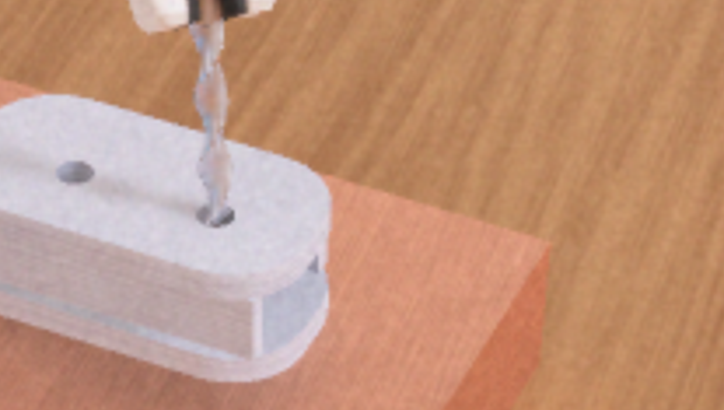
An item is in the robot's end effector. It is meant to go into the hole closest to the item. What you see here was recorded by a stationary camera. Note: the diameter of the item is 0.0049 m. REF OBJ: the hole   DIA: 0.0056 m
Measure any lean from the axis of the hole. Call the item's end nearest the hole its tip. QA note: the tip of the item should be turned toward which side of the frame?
Left
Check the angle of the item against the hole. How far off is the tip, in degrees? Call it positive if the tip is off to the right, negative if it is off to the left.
+2°
